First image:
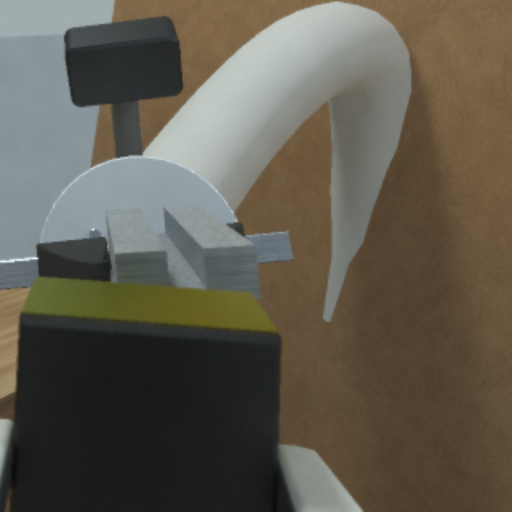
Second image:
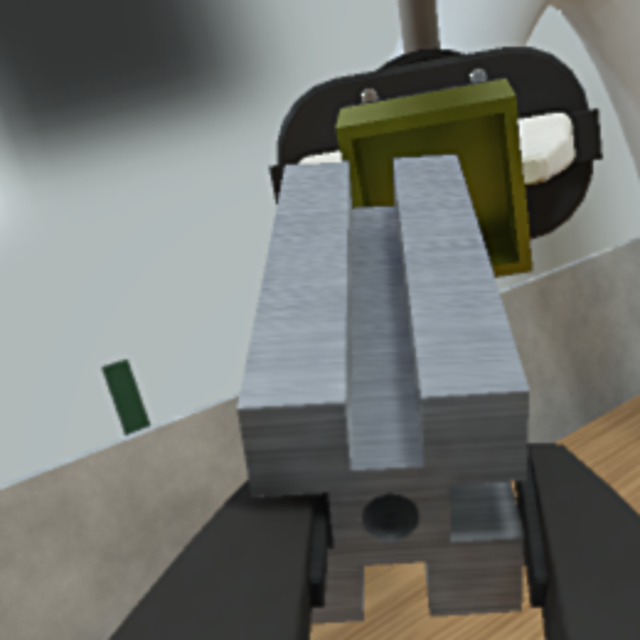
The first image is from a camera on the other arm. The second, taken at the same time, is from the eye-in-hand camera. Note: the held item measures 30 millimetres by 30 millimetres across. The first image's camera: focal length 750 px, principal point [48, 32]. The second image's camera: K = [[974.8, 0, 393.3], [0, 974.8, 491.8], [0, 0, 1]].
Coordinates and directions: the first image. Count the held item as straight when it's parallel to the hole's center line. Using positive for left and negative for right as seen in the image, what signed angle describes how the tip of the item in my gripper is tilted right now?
-2.5°
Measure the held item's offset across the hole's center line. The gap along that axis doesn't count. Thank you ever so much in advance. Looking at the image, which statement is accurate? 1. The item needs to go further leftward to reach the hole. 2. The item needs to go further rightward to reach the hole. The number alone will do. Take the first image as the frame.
1
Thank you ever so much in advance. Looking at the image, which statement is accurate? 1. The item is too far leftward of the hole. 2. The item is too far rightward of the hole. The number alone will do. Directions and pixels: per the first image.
2
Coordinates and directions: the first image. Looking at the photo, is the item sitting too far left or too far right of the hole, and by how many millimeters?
Too far right, 12.5 mm
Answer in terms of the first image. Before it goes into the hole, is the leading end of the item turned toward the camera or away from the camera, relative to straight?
toward
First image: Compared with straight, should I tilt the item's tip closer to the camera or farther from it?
Farther from the camera.
